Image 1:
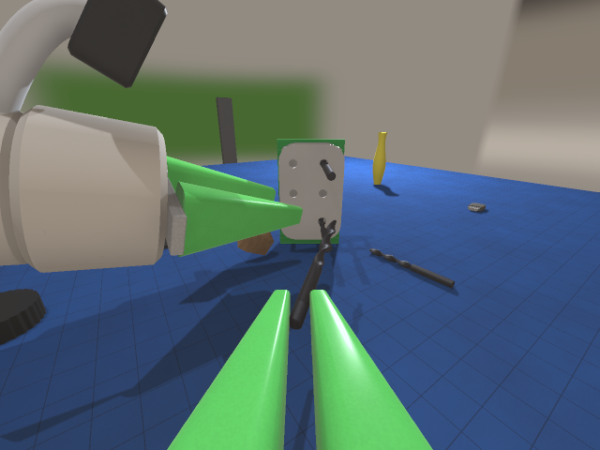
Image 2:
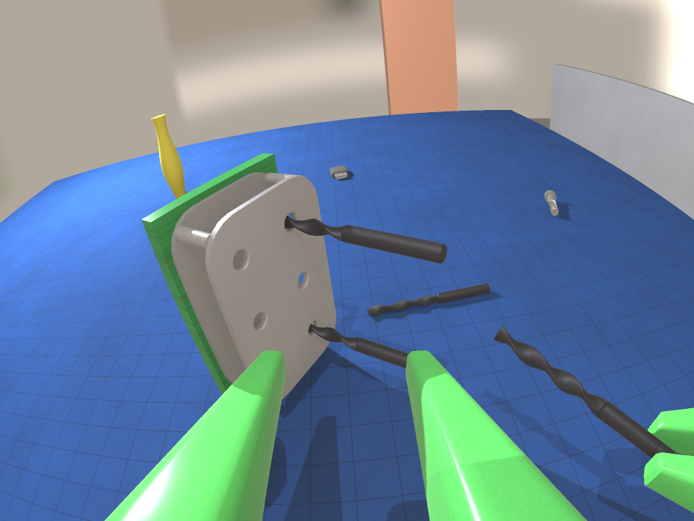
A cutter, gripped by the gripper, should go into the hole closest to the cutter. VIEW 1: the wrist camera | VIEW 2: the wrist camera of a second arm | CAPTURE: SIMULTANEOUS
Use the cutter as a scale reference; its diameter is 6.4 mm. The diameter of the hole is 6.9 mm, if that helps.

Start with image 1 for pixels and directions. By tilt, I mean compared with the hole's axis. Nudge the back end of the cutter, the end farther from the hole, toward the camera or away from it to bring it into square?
Toward the camera
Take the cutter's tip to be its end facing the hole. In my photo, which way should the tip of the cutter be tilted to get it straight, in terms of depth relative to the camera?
Away from the camera
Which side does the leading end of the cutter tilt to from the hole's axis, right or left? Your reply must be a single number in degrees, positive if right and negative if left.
+20.2
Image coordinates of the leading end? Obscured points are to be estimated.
(333, 223)
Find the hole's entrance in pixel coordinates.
(322, 193)
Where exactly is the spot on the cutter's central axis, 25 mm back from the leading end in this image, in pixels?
(325, 245)
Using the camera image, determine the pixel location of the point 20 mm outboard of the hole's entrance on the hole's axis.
(324, 199)
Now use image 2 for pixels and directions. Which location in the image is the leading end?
(498, 332)
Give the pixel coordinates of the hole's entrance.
(303, 280)
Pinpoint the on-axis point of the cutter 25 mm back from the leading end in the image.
(555, 374)
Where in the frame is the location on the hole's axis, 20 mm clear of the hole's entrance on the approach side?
(342, 292)
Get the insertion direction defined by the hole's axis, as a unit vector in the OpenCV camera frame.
[-0.85, -0.21, 0.48]
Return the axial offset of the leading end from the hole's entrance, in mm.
83
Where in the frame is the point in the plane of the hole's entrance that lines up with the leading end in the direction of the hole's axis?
(303, 278)
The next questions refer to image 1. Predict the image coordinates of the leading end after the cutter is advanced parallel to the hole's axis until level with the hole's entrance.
(323, 192)
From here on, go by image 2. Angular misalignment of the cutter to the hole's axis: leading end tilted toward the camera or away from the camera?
away
